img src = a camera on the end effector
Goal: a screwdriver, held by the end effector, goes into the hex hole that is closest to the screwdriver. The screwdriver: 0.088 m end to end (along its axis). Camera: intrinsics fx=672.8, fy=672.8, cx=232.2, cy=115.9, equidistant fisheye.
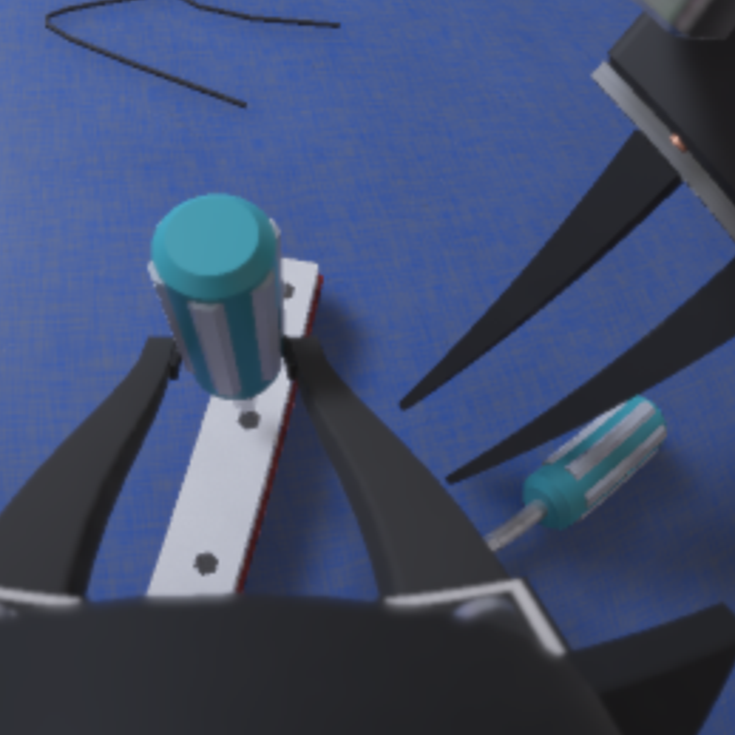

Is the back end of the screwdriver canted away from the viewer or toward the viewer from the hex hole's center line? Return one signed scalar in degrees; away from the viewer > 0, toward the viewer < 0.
0
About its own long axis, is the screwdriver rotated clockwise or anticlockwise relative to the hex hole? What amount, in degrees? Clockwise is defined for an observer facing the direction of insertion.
Can't tell exactly from this view: probably between 16 degrees clockwise and 15 degrees anticlockwise. I'd look again from closer, or from another side.
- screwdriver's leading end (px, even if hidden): (245, 402)
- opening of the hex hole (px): (249, 419)
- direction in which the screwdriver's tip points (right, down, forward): [0.09, 0.69, 0.71]
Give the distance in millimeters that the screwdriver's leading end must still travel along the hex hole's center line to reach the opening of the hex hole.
Unclear from this far: about 0 to 17 mm. A closer look would settle it.
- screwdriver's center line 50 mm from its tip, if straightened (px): (230, 329)
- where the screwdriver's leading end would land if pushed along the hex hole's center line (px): (247, 413)
